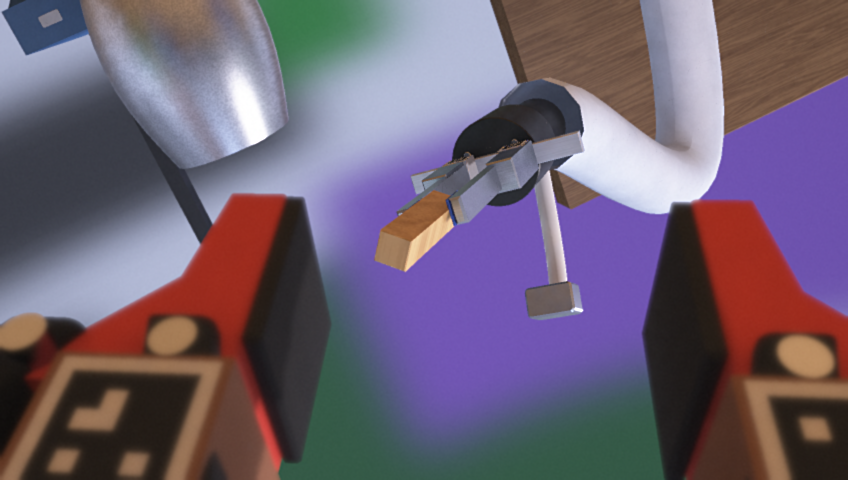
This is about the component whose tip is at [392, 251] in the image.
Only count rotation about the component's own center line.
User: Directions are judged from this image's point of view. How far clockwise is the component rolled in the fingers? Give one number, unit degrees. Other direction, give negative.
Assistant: +32

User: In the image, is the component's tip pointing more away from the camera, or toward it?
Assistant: toward

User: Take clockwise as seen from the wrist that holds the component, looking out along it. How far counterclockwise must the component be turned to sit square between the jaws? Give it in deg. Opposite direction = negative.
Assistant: -32
